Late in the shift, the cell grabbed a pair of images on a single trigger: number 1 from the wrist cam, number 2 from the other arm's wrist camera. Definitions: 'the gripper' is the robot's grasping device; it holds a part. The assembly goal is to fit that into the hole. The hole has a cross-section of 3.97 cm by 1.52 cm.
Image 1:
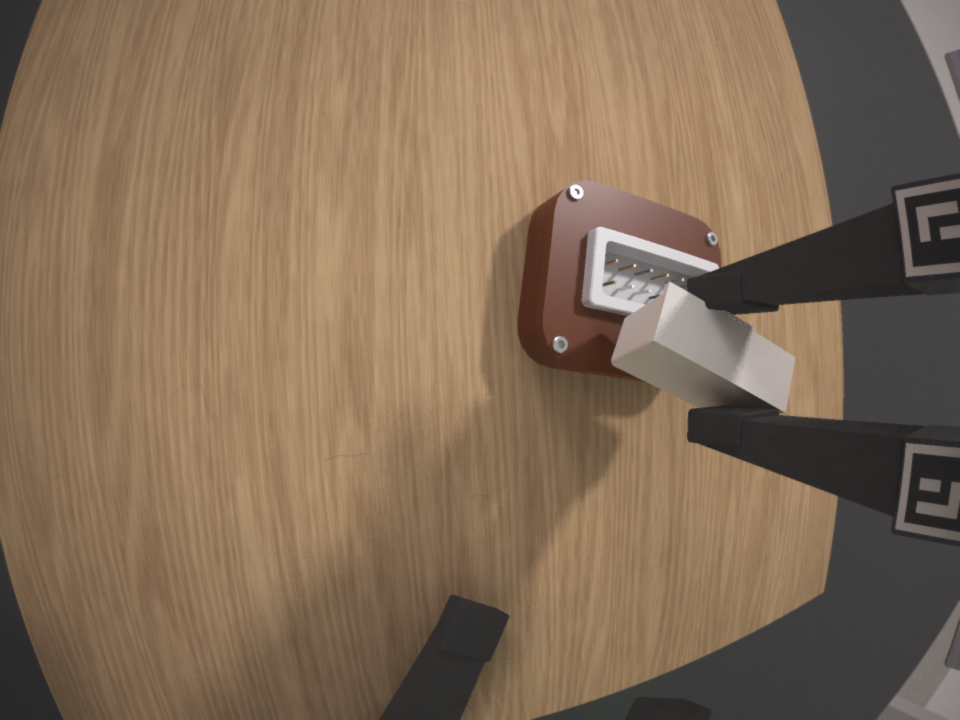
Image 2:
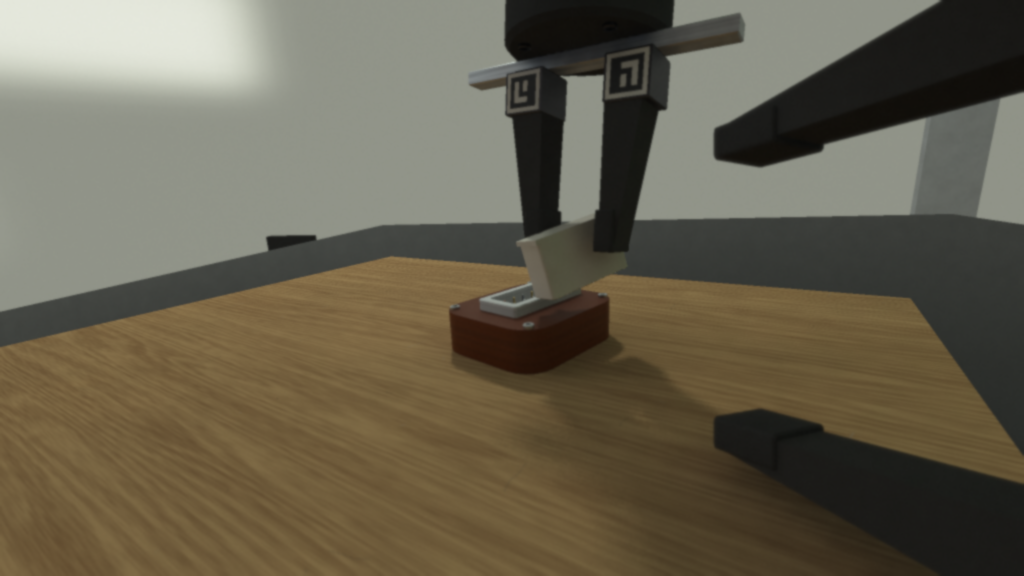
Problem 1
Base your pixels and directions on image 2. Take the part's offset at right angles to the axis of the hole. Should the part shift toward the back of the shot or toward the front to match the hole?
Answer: Toward the back
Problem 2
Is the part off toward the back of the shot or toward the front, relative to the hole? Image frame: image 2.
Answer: Toward the front
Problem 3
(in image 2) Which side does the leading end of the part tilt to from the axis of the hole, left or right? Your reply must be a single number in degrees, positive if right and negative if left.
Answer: 14
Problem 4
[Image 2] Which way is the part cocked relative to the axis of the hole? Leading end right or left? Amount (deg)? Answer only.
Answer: right, 14°
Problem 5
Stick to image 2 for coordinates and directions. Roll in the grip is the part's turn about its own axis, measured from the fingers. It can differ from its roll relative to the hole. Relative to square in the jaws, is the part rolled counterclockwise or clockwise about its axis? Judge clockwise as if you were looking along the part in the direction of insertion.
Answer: clockwise
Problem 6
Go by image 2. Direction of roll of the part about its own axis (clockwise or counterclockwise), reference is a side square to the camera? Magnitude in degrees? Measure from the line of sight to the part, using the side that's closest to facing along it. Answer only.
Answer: counterclockwise, 34°
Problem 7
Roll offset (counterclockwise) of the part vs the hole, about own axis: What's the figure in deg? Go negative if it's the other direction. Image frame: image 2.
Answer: -18
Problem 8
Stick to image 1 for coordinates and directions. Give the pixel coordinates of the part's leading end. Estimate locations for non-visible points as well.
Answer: (677, 370)
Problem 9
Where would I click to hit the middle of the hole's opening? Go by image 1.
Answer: (662, 282)
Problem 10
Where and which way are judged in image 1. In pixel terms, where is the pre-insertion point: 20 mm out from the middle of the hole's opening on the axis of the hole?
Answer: (710, 271)
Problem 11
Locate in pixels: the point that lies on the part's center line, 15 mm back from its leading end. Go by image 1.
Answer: (709, 358)
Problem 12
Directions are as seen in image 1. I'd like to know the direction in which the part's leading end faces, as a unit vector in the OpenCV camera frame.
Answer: [-0.18, 0.21, 0.96]
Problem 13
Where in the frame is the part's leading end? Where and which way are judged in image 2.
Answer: (582, 282)
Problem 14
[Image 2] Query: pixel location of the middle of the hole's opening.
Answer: (532, 290)
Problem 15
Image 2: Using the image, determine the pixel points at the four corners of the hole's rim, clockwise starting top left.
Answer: (488, 298), (546, 279), (572, 283), (514, 304)
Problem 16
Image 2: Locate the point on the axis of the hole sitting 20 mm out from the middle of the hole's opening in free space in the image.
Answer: (530, 246)
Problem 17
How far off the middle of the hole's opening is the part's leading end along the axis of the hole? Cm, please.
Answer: 0.66 cm
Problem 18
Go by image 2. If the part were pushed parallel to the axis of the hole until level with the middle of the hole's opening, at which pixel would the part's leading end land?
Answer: (582, 297)
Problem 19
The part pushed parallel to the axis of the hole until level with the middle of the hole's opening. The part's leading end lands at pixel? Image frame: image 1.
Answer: (662, 369)
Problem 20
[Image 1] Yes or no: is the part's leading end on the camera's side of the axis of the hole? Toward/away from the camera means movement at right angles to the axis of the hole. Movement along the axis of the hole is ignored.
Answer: yes
